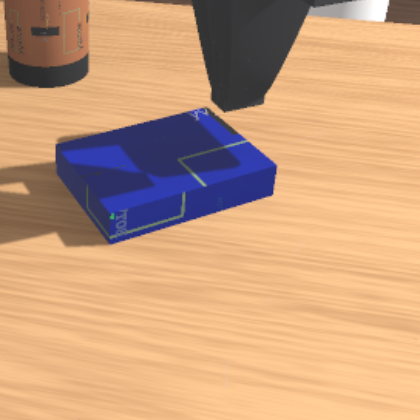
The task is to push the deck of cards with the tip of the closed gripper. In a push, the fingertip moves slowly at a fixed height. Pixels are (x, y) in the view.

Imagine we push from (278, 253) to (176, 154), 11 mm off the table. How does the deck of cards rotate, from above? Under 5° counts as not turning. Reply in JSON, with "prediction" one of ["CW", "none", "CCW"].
{"prediction": "CCW"}
